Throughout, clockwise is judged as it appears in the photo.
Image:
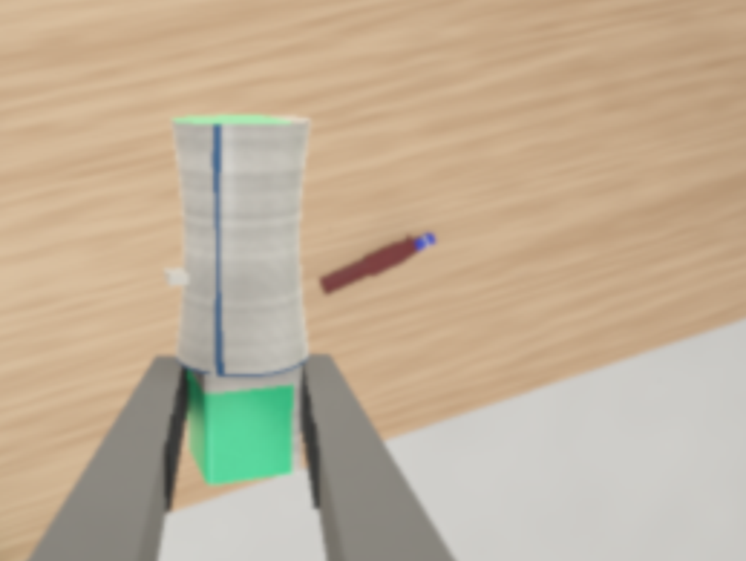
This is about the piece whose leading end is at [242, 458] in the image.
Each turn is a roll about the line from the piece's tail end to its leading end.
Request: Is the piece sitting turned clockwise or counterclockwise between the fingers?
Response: Counterclockwise
